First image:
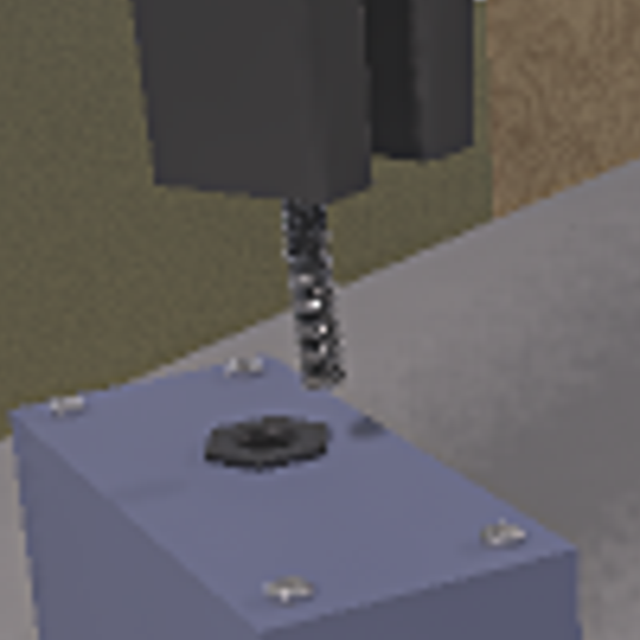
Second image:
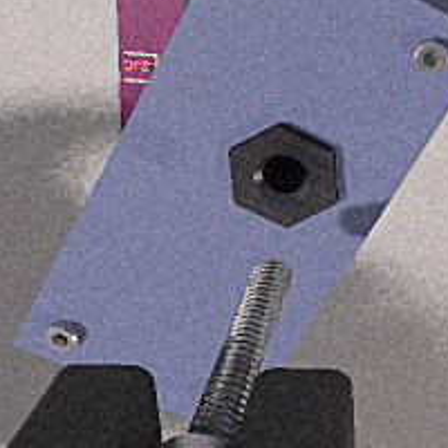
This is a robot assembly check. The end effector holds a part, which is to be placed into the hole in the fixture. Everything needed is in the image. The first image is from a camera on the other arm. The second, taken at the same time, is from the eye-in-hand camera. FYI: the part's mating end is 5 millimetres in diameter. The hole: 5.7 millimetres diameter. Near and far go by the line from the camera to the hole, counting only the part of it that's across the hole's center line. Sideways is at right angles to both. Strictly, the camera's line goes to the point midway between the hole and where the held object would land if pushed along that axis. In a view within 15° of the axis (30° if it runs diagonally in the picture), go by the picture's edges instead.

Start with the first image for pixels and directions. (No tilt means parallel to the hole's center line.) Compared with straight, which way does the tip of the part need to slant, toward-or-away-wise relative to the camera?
Away from the camera

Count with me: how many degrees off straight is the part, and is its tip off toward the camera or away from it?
2 degrees, toward the camera.

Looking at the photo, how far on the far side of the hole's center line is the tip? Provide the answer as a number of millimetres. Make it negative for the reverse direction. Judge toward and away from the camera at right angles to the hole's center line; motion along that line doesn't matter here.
-5.1

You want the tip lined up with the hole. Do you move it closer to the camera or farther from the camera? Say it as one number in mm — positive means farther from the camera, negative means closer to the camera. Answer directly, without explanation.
5.1

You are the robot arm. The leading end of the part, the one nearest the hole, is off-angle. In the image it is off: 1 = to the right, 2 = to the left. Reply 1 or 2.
1
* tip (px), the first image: [324, 384]
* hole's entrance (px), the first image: [266, 438]
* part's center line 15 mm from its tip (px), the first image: [308, 249]
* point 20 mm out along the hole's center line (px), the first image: [253, 263]
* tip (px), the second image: [273, 274]
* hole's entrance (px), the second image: [283, 178]
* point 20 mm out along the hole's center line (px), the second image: [239, 294]
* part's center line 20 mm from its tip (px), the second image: [224, 404]
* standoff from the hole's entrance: 7.4 mm
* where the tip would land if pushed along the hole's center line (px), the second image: [287, 233]
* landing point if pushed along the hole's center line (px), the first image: [328, 449]

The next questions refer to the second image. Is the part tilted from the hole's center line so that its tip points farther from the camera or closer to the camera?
farther

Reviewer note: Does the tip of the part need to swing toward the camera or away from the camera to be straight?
The tip needs to swing 4° toward the camera.
